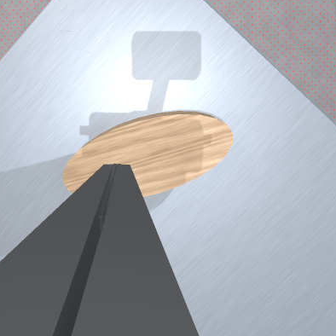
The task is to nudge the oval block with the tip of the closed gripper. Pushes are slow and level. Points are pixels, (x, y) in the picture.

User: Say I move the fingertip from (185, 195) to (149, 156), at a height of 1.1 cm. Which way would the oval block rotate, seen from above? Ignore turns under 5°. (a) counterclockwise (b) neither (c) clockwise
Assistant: b
